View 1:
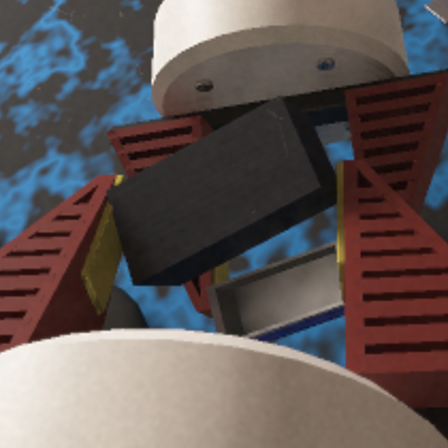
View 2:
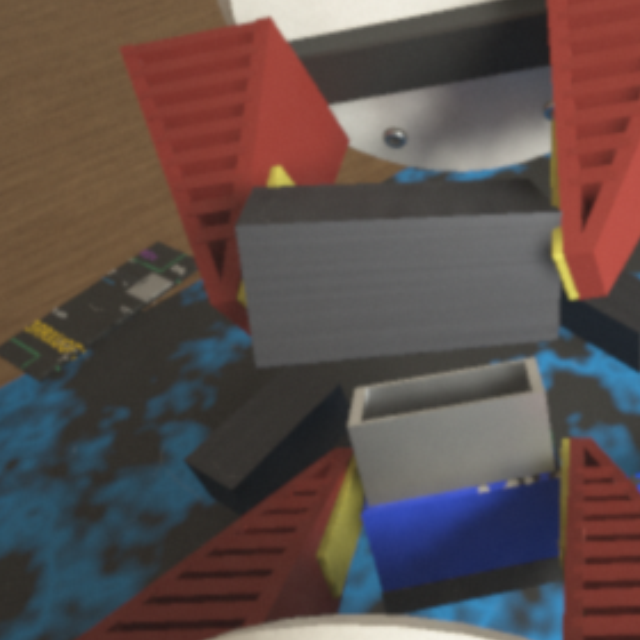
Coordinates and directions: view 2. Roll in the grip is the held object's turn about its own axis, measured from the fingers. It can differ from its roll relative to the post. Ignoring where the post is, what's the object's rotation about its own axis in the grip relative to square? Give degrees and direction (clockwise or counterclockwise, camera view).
22° counterclockwise
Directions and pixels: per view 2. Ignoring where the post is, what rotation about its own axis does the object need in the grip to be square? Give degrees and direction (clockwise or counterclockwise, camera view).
22° clockwise
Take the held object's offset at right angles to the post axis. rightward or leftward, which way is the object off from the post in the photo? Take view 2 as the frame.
leftward
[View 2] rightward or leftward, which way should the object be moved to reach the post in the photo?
rightward
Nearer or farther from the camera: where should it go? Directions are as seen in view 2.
farther
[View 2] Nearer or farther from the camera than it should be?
nearer
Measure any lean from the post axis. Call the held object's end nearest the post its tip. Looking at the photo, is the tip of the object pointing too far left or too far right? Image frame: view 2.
It's pointing too far left.
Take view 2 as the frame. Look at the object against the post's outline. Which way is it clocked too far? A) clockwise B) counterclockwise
B
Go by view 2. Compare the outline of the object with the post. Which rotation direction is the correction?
Clockwise
